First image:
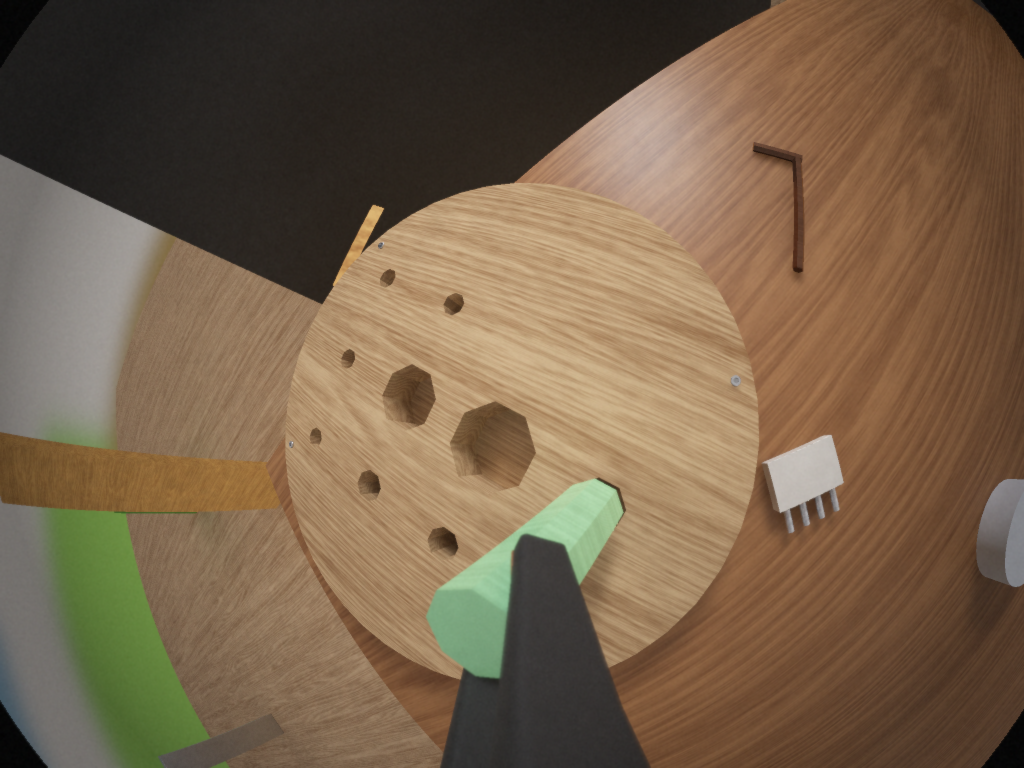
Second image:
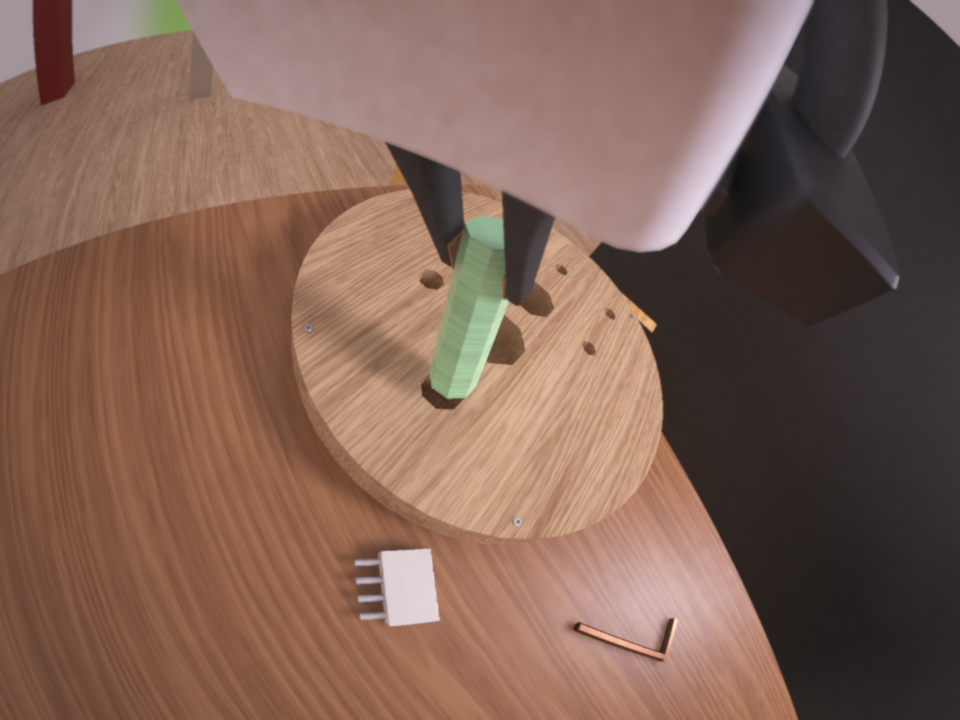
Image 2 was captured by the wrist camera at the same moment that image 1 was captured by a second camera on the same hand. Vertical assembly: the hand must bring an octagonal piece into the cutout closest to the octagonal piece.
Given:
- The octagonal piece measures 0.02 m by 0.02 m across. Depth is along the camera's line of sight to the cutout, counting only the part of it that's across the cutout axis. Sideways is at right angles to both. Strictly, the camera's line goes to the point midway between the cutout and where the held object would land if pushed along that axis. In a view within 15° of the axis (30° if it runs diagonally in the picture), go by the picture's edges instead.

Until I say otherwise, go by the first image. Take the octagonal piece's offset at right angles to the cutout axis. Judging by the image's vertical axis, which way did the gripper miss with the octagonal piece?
Up

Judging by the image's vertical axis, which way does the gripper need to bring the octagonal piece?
Down

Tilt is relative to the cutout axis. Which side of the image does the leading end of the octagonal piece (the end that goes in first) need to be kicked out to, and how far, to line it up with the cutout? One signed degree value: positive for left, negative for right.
7°

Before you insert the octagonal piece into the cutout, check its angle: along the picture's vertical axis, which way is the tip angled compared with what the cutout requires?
Up

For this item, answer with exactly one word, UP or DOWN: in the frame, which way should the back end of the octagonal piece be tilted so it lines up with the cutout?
UP
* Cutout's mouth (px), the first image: [595, 507]
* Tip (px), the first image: [592, 508]
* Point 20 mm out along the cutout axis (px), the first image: [587, 516]
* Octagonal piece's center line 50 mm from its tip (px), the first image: [532, 577]
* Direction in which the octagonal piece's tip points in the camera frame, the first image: [0.45, -0.03, 0.89]
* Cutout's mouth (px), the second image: [442, 388]
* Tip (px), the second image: [452, 379]
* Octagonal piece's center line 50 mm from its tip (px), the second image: [479, 292]
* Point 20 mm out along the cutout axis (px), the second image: [458, 367]
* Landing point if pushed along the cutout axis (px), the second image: [444, 390]
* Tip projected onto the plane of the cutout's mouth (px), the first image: [596, 504]

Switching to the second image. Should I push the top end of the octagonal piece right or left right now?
Right
